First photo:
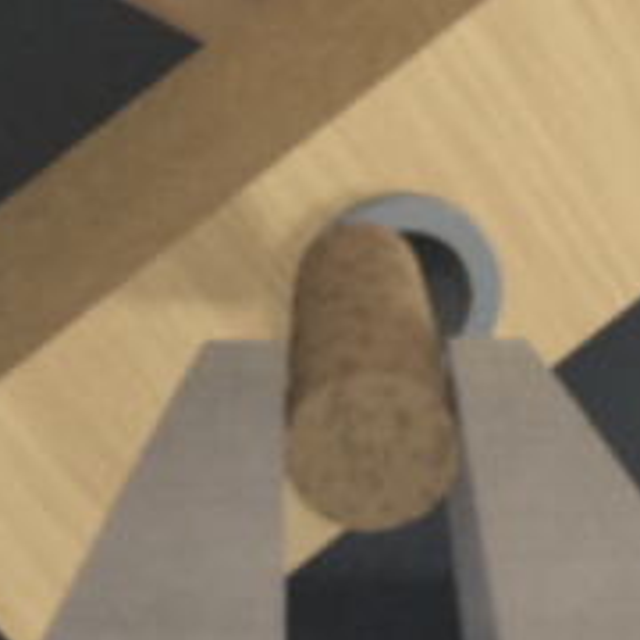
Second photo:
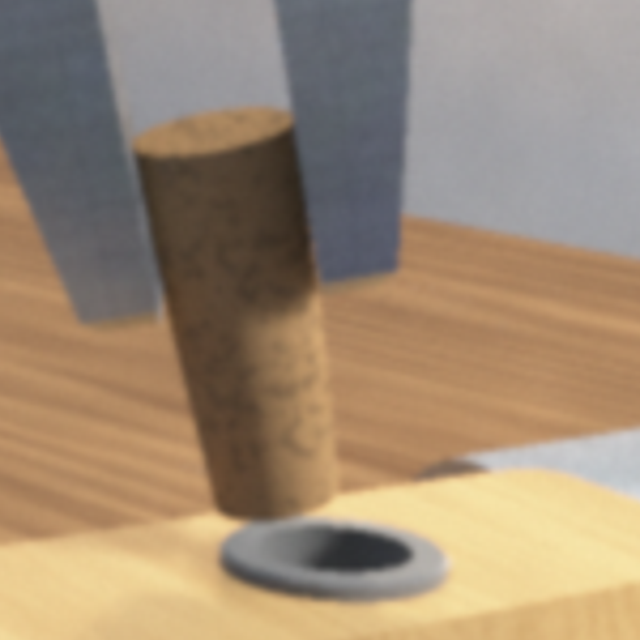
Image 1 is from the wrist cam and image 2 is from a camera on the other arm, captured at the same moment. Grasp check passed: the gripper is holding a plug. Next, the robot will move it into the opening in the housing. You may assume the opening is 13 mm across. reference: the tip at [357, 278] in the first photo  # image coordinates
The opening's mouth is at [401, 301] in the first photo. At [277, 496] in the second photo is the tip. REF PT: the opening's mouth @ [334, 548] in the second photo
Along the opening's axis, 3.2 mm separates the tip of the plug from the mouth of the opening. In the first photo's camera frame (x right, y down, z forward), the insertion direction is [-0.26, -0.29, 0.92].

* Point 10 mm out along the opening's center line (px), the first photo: [434, 337]
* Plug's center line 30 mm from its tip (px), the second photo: [214, 143]
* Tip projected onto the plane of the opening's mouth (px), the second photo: [275, 533]
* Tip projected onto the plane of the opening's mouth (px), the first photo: [348, 267]
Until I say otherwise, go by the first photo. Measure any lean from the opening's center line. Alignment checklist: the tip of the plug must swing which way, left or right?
left
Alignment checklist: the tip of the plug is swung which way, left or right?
right
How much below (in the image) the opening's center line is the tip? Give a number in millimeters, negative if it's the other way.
-3.4
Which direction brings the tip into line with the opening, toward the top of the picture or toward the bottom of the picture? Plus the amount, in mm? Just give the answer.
Down, 3.4 mm
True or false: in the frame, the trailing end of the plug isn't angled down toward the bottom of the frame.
False
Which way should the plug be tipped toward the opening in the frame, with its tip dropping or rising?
dropping
